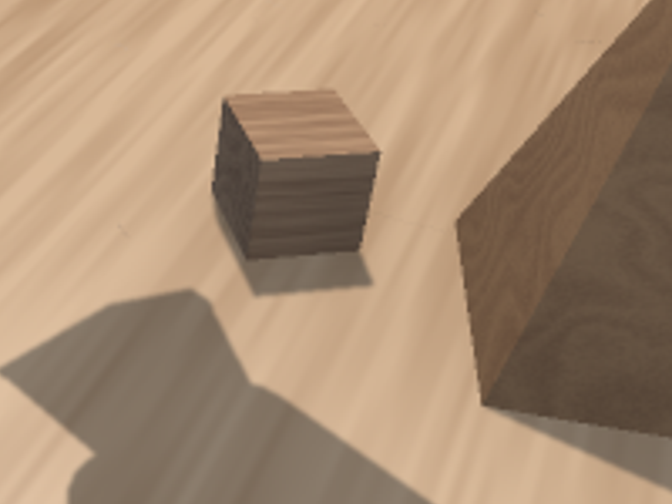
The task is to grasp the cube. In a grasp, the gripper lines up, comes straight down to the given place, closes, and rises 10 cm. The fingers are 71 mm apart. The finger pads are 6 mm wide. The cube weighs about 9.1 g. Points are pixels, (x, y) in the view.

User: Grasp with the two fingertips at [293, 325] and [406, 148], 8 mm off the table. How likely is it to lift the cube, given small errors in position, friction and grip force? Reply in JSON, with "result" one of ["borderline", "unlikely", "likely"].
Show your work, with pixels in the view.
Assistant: Way in: clear.
The fingers overlap it by 17 mm from their tips.
They meet a corner or a slope.
That's too steep for friction to hold.
Answer: {"result": "unlikely"}
